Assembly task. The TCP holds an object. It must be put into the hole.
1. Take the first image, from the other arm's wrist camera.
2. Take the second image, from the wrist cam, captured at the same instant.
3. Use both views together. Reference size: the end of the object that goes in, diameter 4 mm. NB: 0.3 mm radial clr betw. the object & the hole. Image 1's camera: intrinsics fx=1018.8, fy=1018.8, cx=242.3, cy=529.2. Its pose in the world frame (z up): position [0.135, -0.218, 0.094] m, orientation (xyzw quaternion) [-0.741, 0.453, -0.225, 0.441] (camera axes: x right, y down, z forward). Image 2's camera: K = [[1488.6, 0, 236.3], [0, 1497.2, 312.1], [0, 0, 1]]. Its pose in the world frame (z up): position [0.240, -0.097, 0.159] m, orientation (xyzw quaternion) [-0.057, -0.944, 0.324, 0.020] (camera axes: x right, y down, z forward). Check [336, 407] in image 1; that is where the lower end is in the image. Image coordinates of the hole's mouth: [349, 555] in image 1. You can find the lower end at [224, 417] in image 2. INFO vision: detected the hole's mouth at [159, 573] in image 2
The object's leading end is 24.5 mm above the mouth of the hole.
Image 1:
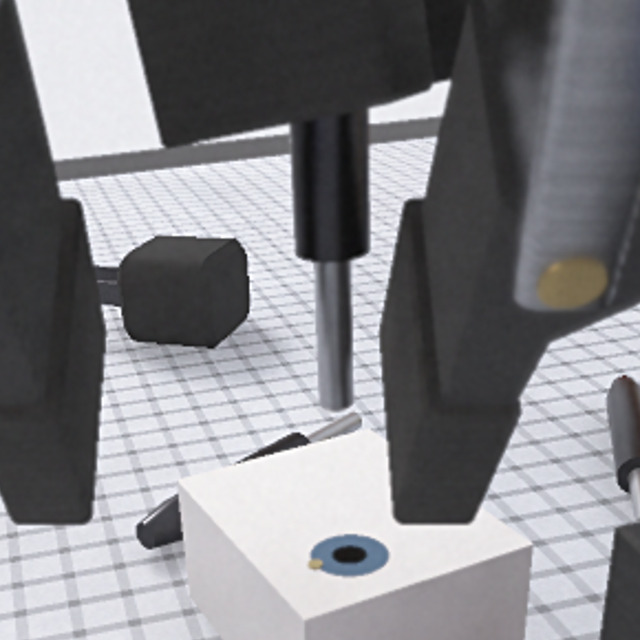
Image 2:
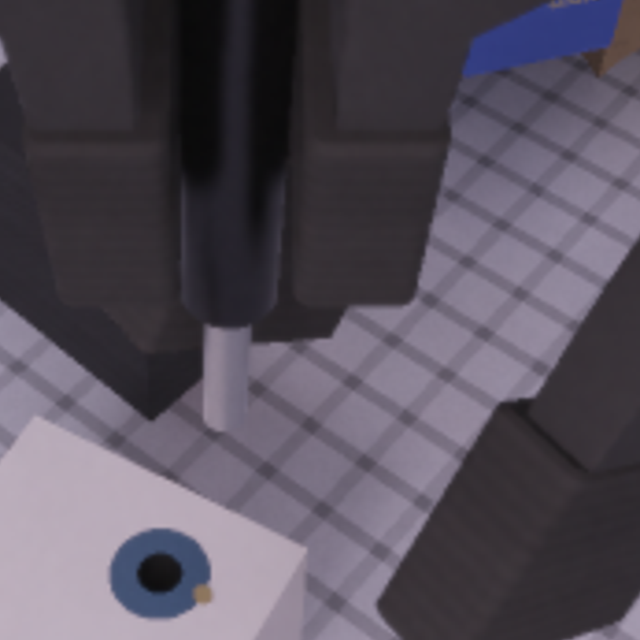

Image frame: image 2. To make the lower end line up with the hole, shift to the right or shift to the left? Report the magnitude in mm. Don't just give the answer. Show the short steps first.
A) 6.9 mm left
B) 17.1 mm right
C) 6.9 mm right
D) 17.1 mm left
Lower end at [224, 417], hole at [159, 573]
Gap along the axis ≈ 24.5 mm
Pushed straight in, it lands at [226, 549]
Its miss has a component of 67.3 px to the right
Scale that way ≈ 9.7 px/mm
Offset = 67.3 / 9.7 = 6.9 mm
=> A

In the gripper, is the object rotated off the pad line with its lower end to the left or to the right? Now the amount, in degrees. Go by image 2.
2° left

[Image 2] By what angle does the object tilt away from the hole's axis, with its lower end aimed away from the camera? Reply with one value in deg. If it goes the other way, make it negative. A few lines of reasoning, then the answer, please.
If it were straight, the object would be seen about 34° from end-on
It's seen about 35° from end-on
Its back end leans 35 - 34 = 1° further from the camera, so its lower end points nearer to the camera
=> -1

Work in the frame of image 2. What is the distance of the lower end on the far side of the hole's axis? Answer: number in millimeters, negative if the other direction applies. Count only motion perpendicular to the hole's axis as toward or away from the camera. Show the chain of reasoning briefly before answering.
Image 2: lower end at [224, 417], hole at [159, 573]
Image 1: lower end at [336, 407], hole at [349, 555]
Let g be the gap along the axis, d the offset away from image 2's camera, and s the offset to the right in image 2
s ≈ 6.9 mm
In image 2 it looks 13.3 mm out along the axis: 0.47 g + 0.88 d - 0.04 s = 13.3
In image 1 it looks 16.8 mm out along the axis: 0.85 g - 0.25 d - 0.47 s = 16.8
Solving: g = 24.3 mm, d = 2.4 mm
=> 2.4
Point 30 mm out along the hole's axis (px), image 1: [346, 338]
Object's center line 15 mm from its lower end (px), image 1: [333, 279]
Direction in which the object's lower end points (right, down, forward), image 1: [0.07, 0.84, 0.53]
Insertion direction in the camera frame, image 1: [0.07, 0.86, 0.51]
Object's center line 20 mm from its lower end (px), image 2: [229, 274]
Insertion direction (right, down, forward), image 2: [0.00, 0.61, 0.79]
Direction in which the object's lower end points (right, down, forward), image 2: [-0.03, 0.62, 0.78]
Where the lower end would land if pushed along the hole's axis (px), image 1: [340, 585]
